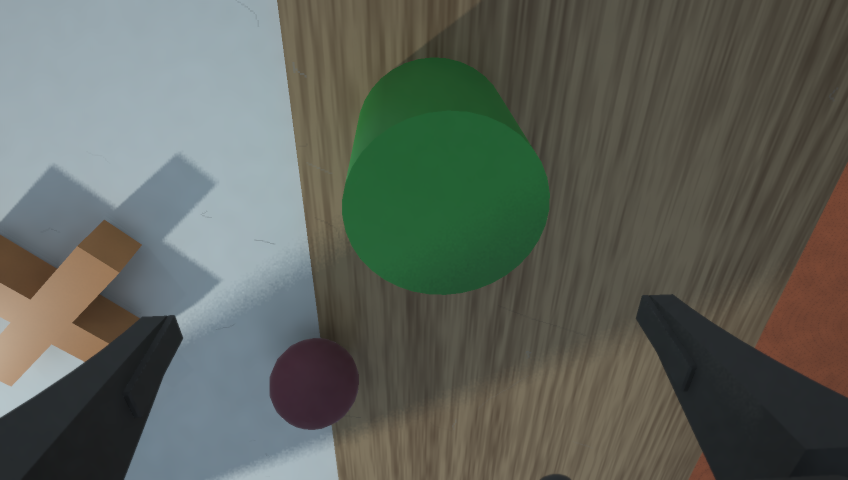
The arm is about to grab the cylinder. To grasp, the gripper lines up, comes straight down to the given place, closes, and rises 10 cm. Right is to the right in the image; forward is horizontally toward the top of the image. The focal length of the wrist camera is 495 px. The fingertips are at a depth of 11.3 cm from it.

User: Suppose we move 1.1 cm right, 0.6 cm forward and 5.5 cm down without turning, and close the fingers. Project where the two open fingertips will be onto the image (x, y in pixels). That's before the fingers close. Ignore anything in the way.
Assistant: [275, 193] and [606, 181]

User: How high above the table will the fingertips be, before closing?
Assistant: 4.5 cm

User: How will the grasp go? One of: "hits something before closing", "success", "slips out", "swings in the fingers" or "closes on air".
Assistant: success

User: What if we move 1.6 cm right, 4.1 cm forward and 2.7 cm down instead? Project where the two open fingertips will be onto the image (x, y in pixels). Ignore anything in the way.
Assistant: [249, 111] and [698, 97]

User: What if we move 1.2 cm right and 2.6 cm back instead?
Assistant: [254, 400] and [660, 381]
